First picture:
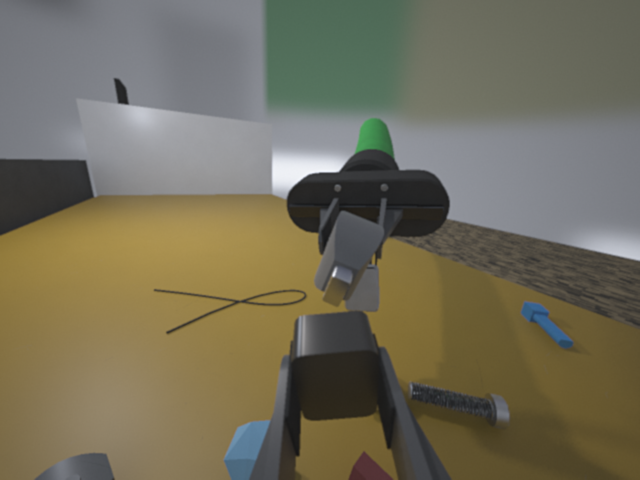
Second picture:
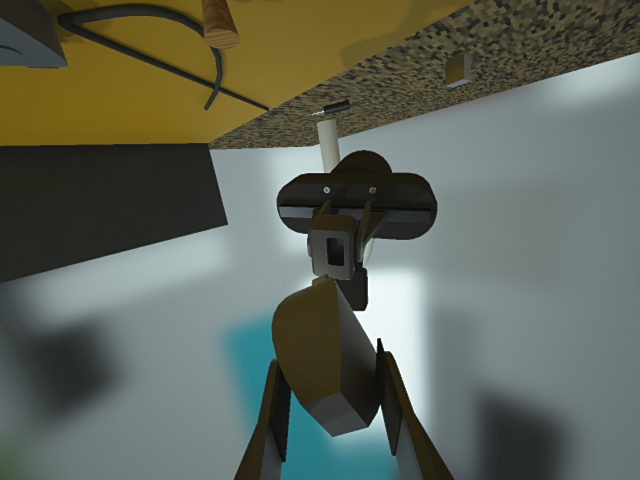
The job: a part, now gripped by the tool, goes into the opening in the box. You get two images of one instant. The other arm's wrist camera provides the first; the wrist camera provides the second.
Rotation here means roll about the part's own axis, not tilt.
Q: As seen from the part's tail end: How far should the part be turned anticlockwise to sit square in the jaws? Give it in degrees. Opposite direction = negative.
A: -23
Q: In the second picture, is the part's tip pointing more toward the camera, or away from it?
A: away
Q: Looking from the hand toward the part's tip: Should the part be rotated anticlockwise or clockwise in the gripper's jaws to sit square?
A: clockwise
